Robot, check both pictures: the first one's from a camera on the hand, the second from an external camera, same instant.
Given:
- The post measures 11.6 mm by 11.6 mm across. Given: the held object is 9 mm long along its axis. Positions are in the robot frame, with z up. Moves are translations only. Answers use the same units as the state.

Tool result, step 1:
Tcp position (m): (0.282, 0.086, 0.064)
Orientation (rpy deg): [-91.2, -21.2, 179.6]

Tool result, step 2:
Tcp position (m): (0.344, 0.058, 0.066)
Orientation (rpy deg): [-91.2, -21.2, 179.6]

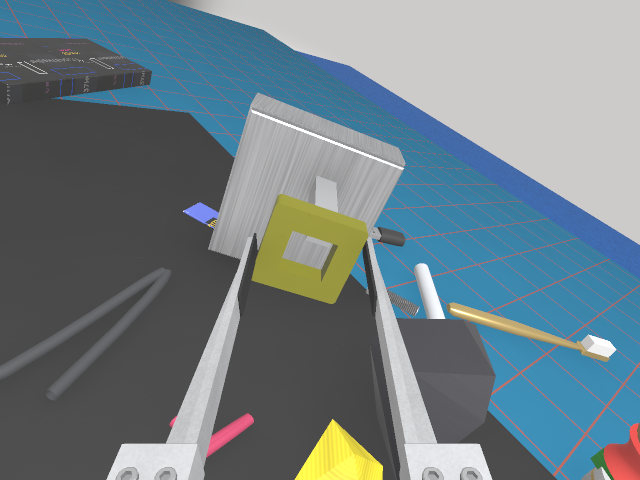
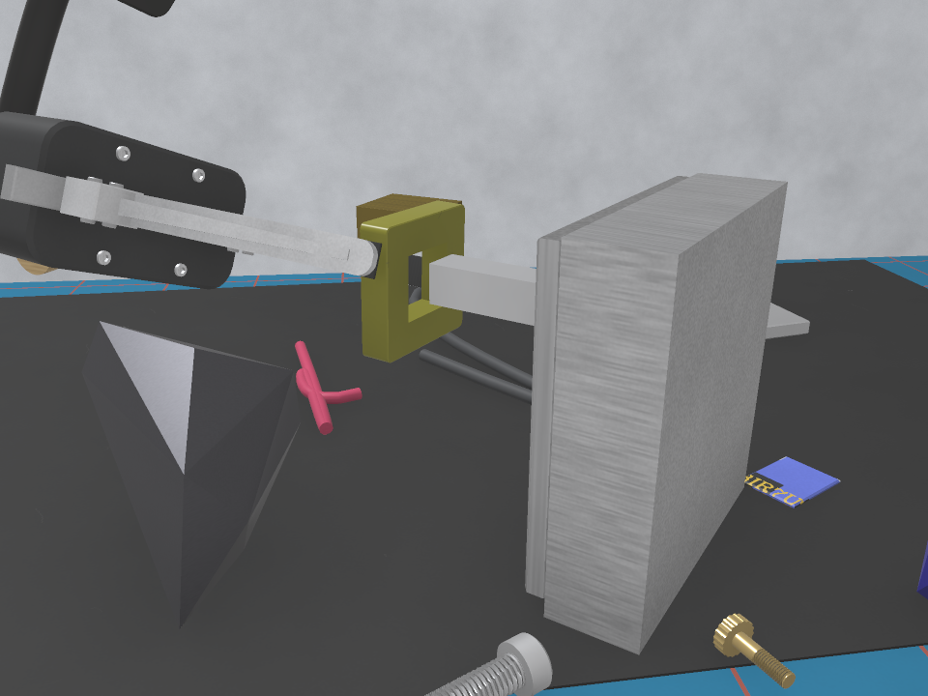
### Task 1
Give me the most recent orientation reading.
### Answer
[-91.2, -21.2, 179.6]

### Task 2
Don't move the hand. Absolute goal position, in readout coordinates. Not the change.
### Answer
(0.344, 0.058, 0.066)

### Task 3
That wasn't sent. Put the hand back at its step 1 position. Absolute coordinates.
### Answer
(0.282, 0.086, 0.064)
